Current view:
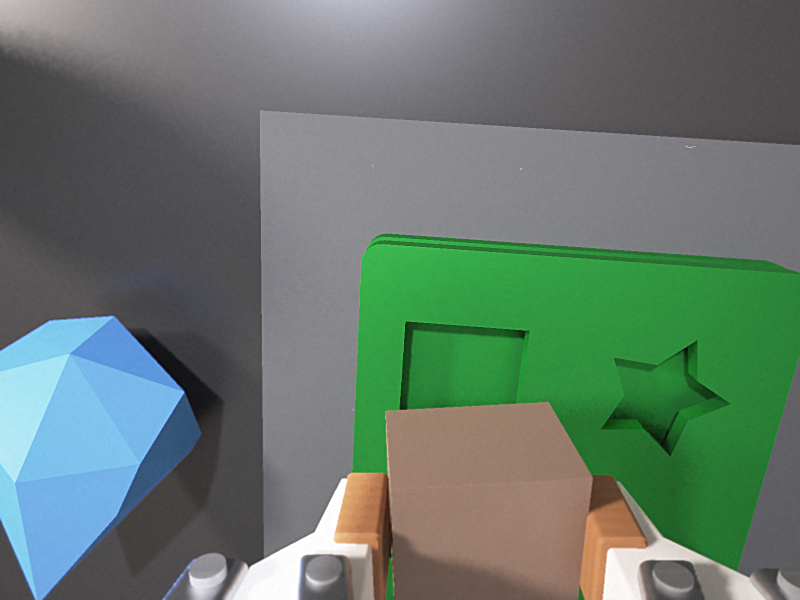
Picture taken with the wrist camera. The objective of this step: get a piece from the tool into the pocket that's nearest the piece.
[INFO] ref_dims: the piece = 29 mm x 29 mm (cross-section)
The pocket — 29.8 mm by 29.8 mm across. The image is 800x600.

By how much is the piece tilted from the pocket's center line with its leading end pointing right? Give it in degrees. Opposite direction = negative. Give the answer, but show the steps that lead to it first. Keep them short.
Leading end at [466, 473]
20 mm back along its center line: [488, 558]
If it were straight, that would be at [474, 550]
The difference has a component of 13.4 px right
At about 6.61 px/mm, that's 13.4 / 6.61 = 2.0 mm
Its rear end leans asin(2.0 / 20) = 6° that way, so its leading end points left
=> -6

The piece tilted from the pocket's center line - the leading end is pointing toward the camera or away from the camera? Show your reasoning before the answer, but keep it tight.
Leading end at [466, 473]
20 mm back along its center line: [488, 558]
If it were straight, that would be at [474, 550]
The difference has a component of 9.7 px away from the camera
At about 5.47 px/mm, that's 9.7 / 5.47 = 1.8 mm
Its rear end leans asin(1.8 / 20) = 5° that way, so its leading end points toward the camera
=> Toward

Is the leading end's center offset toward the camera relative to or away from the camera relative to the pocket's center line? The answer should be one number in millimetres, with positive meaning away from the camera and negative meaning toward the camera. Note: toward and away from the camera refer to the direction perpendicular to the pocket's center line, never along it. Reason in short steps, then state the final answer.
Leading end at [466, 473], pocket at [461, 382]
Gap along the axis ≈ 36.5 mm
Pushed straight in, it lands at [457, 388]
Its miss has a component of 4.9 px away from the camera
Scale that way ≈ 3.7 px/mm
Offset = 4.9 / 3.7 = 1.3 mm
=> 1.3

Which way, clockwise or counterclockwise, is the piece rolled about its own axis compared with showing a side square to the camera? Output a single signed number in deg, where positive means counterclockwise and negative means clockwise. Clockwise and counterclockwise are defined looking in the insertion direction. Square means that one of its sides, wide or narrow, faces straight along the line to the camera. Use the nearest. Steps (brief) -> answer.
Across its leading end, its midline runs from [388, 478] to [543, 469]
Square to the camera, that would run from [390, 492] to [542, 454]
So it's rolled about 13° clockwise
=> -13

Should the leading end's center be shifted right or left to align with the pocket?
Right

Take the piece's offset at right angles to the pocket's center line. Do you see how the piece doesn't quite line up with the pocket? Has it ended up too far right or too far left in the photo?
It's ended up too far left.

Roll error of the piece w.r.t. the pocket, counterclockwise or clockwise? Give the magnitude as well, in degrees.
Counterclockwise, 5°

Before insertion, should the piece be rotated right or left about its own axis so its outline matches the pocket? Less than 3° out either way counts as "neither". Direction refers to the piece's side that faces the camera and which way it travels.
Right

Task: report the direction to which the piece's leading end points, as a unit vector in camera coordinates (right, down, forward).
[-0.06, -0.36, 0.93]
